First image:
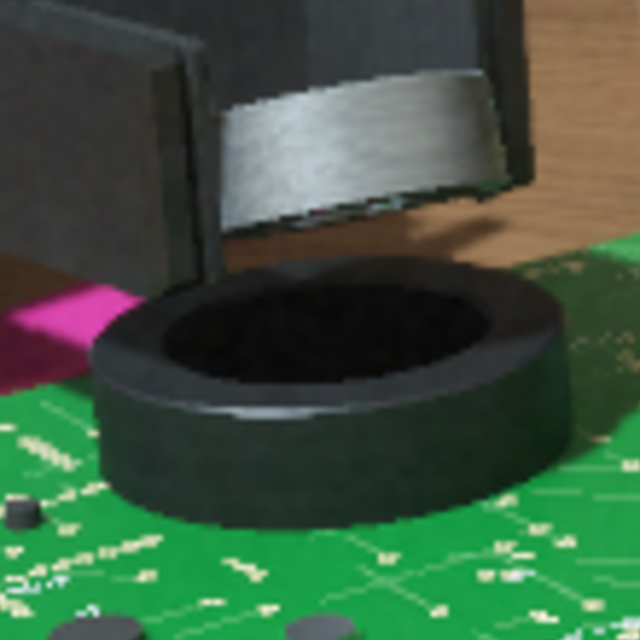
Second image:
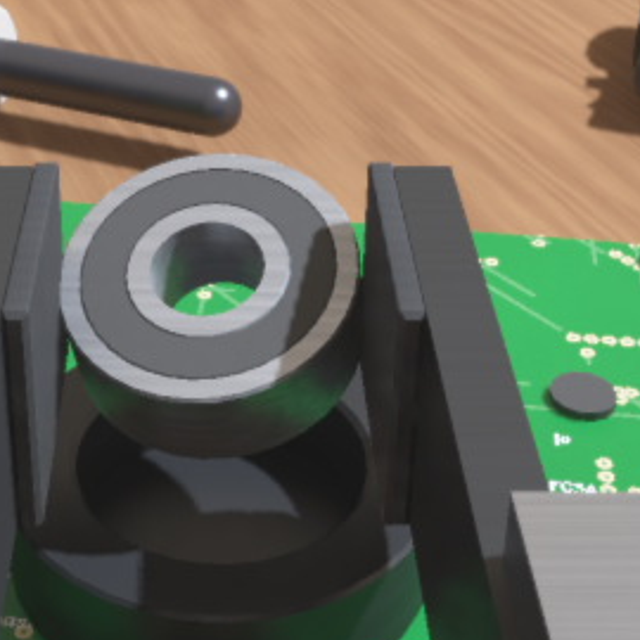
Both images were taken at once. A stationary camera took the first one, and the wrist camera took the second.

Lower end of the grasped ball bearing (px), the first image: (350, 212)
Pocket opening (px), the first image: (327, 328)
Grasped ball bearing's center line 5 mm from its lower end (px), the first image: (339, 155)
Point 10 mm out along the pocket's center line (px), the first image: (319, 218)
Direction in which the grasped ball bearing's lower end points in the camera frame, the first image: [0.19, 0.98, -0.06]
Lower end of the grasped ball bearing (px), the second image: (219, 328)
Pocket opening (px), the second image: (221, 452)
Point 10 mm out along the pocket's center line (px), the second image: (221, 366)
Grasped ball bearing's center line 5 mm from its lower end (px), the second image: (213, 297)
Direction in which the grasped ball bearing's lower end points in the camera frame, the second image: [0.12, 0.68, 0.72]
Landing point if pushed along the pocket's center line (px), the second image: (219, 423)
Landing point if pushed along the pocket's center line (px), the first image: (359, 338)
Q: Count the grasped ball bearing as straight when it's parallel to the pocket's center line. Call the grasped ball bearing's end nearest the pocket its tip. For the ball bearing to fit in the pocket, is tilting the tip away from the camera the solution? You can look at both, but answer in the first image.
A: Yes
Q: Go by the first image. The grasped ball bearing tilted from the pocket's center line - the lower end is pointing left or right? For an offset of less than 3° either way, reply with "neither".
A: Right
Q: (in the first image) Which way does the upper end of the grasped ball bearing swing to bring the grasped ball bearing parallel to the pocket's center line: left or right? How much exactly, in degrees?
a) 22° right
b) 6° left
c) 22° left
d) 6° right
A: d
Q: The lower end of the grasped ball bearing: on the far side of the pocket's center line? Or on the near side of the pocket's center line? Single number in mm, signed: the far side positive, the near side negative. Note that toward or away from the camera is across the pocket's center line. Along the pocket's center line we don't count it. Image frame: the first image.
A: -3
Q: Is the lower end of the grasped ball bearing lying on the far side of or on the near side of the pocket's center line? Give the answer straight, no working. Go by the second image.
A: Far side
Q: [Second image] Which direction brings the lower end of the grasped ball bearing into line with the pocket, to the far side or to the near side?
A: Near side
